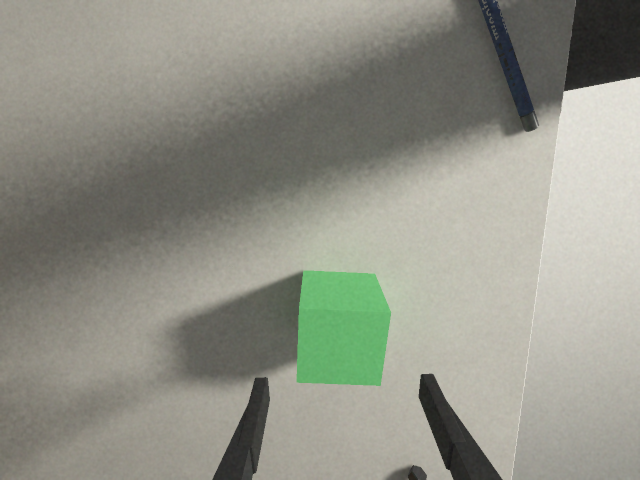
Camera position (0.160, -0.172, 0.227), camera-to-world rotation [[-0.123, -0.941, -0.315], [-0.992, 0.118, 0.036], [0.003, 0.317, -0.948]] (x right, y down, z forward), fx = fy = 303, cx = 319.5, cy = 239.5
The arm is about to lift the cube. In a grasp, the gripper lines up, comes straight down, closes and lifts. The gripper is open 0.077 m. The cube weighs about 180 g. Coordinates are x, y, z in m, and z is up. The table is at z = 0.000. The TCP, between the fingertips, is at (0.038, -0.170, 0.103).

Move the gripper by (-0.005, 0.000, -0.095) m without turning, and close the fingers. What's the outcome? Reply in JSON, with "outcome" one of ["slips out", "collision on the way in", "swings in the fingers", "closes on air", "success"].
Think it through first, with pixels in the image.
Open fingertips: (288, 302) and (382, 300)
Their height above the table: 0.009 m
Way in: clear.
The fingers overlap it by 0.050 m from their tips.
Width at the pads: 0.059 m
Once gripped, the pads press on it head-on.
Weight: about 180 g
Center of mass: (339, 323), 0.007 m horizontally from the middle of where it's gripped
The pads can hold that.
Answer: {"outcome": "success"}

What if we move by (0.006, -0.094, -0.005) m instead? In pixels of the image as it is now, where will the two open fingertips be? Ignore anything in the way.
(450, 353) and (601, 350)

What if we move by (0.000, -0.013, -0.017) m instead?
(296, 363) and (433, 360)

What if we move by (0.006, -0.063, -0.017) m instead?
(384, 344) and (523, 341)

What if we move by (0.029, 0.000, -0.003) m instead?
(259, 337) and (416, 334)

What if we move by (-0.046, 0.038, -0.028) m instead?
(230, 416) and (348, 413)

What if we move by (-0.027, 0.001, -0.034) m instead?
(283, 380) and (402, 378)

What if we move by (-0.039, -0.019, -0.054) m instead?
(316, 370) and (423, 368)

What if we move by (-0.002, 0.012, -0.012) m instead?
(252, 376) and (390, 373)
